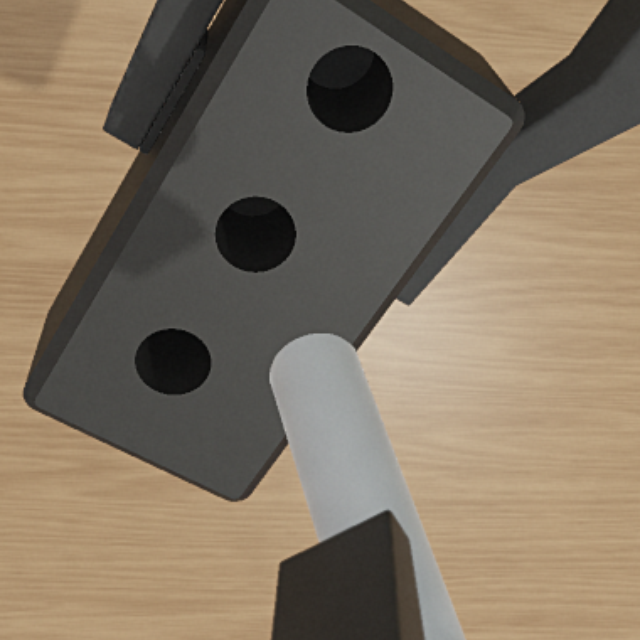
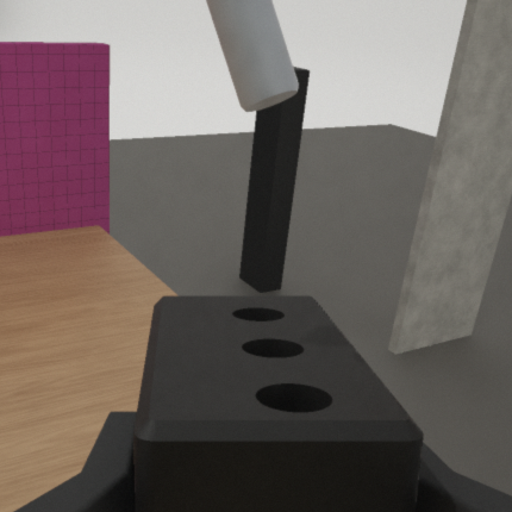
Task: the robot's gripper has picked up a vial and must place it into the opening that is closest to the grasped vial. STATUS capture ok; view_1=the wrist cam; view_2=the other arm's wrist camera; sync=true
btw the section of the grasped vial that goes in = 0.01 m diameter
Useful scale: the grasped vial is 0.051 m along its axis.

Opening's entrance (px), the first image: [255, 235]
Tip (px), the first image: [311, 362]
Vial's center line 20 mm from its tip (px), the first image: [361, 507]
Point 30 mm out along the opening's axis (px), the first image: [260, 329]
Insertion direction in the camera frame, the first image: [-0.06, -0.53, 0.84]
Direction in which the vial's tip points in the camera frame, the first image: [-0.24, -0.75, 0.61]
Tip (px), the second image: [271, 101]
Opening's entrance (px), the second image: [272, 348]
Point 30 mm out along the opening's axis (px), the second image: [278, 189]
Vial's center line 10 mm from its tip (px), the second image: [252, 42]
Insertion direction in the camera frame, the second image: [0.00, 0.96, 0.27]
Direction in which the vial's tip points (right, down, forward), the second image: [0.33, 0.94, 0.10]
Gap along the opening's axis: 45 mm
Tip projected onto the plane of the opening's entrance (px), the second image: [262, 357]
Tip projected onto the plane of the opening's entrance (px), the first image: [292, 212]
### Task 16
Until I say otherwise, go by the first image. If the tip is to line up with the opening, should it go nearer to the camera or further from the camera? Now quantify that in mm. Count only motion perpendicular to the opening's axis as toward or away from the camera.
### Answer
Further, 3 mm
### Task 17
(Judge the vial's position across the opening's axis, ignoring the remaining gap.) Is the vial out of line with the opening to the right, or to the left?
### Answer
right
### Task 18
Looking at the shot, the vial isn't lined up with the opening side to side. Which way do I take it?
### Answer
Left
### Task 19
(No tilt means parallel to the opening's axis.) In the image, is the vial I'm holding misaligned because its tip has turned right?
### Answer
No
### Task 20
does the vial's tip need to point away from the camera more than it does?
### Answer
yes
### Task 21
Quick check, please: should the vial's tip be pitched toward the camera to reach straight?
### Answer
No
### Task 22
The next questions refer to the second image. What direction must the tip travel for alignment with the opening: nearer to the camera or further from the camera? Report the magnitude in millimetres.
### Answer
Further, 6 mm
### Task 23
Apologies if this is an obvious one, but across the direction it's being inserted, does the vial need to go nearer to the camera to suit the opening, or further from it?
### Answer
further
